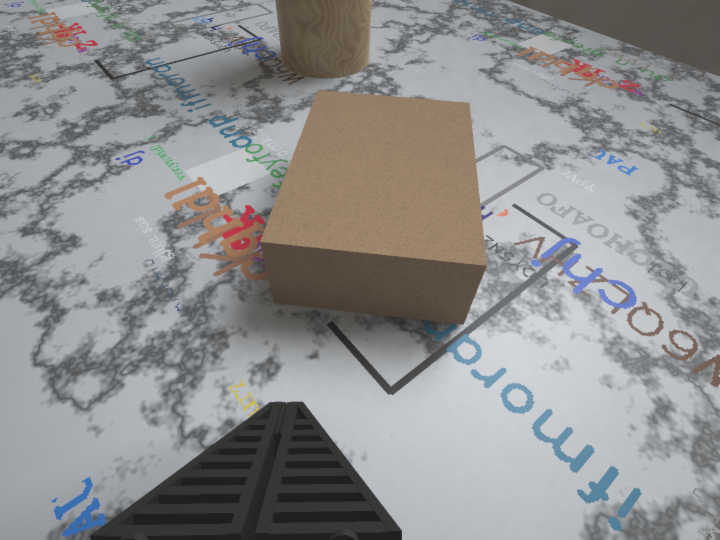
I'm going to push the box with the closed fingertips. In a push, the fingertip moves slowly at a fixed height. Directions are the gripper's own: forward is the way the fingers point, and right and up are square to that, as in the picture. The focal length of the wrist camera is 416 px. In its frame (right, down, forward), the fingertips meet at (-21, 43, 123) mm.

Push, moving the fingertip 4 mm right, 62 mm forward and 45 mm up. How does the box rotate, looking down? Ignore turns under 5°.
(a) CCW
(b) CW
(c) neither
b
